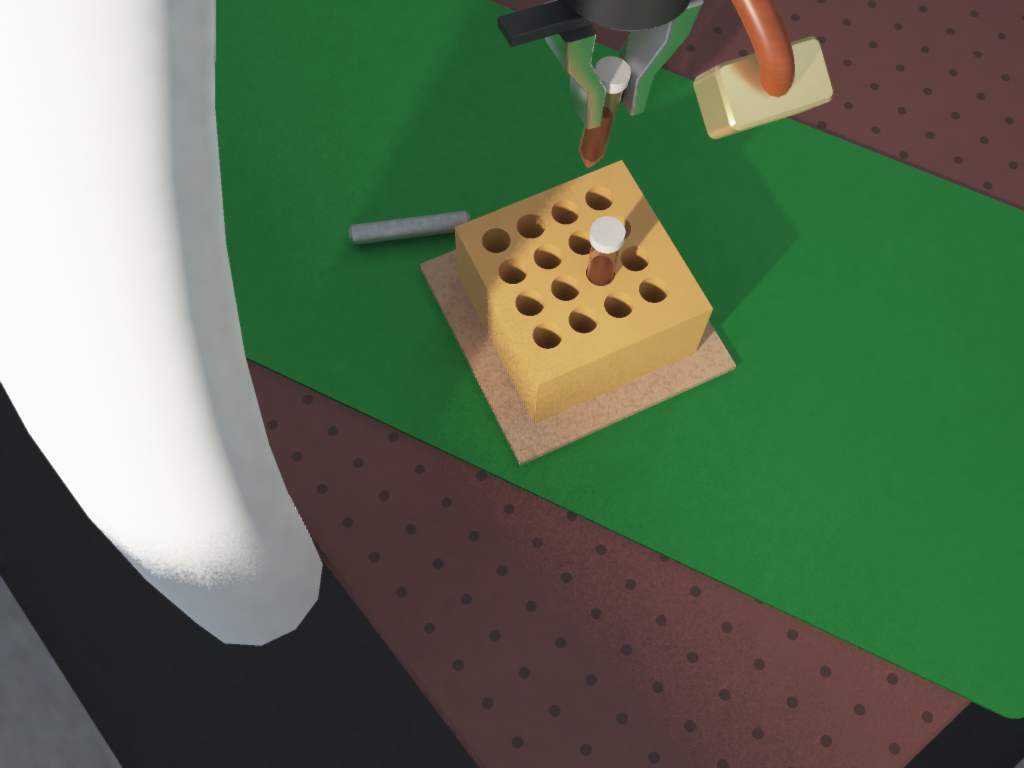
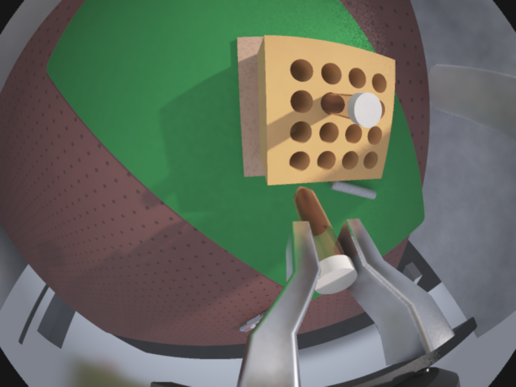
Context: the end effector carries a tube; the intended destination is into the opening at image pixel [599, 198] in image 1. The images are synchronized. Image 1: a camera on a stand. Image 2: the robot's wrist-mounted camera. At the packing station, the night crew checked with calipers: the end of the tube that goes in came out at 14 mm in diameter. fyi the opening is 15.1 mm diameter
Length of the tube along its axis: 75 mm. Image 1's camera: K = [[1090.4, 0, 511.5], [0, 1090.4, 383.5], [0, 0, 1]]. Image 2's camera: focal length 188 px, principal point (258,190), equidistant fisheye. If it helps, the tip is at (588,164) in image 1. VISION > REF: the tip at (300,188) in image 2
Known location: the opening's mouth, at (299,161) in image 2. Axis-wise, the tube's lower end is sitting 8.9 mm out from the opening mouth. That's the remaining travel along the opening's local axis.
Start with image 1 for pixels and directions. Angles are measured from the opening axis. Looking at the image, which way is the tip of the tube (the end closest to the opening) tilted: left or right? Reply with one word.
left
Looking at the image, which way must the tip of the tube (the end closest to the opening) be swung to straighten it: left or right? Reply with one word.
right
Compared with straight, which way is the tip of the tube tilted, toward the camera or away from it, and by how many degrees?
Toward the camera, 2°
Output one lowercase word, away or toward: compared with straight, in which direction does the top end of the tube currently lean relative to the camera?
away
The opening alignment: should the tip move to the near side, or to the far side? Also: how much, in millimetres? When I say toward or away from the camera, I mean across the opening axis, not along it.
Near side, 14 mm
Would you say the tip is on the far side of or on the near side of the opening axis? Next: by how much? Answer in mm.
Far side, 14 mm
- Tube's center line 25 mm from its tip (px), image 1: (595,135)
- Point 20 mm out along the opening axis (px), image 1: (602,177)
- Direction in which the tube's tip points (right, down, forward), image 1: [-0.09, 0.41, 0.91]
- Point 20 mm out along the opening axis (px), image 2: (309,173)
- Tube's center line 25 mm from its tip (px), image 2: (309,209)
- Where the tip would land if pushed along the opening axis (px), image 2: (297,183)
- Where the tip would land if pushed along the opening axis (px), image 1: (586,174)
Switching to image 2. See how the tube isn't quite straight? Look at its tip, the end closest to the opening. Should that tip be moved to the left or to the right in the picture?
Left
